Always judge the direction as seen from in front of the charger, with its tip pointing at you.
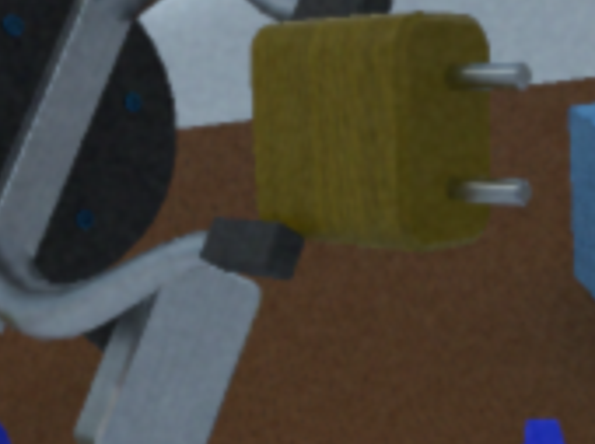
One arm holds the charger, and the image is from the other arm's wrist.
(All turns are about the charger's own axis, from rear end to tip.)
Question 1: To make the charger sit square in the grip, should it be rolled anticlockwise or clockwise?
Clockwise
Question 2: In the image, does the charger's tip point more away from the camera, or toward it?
Toward
